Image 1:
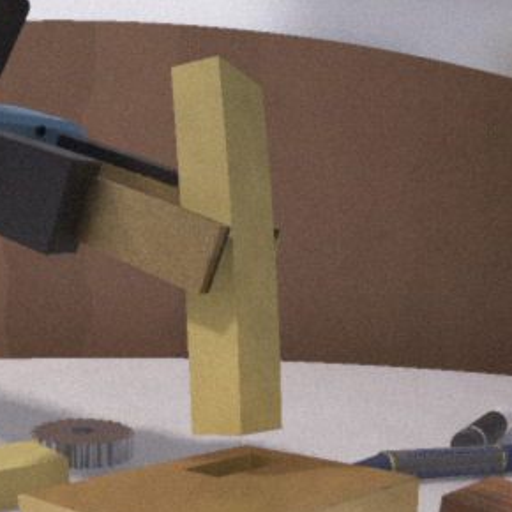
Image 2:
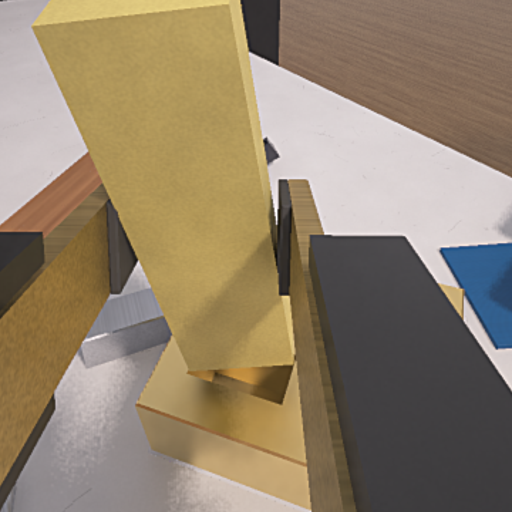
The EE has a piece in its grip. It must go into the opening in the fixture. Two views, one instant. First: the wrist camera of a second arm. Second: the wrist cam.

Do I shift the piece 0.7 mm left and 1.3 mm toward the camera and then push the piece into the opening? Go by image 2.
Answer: No. Tilt the piece's rear end 6° right, pivoting on its leading end. Turn it 19° clockwise, as seen from its rear end. Then make that move, and push it straight in.
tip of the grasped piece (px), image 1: (238, 431)
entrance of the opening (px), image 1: (236, 464)
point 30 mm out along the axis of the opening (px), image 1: (233, 370)
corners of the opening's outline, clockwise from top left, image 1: (181, 469), (251, 453), (288, 460), (218, 477)
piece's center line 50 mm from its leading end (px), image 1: (232, 273)
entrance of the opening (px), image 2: (242, 364)
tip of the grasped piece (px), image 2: (242, 341)
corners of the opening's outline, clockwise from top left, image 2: (207, 328), (297, 355), (282, 405), (186, 373)
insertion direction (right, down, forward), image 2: [0.02, 0.80, 0.59]
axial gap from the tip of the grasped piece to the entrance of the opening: 10.9 mm
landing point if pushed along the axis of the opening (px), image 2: (244, 360)
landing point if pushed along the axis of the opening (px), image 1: (239, 465)
